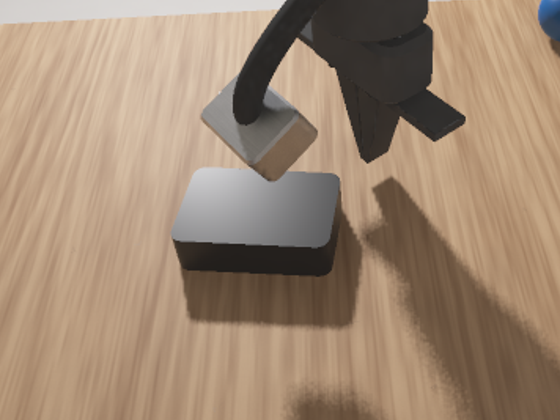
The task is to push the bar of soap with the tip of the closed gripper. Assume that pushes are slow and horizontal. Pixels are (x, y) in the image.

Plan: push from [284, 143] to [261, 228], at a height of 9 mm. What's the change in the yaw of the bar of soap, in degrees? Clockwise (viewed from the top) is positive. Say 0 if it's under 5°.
0
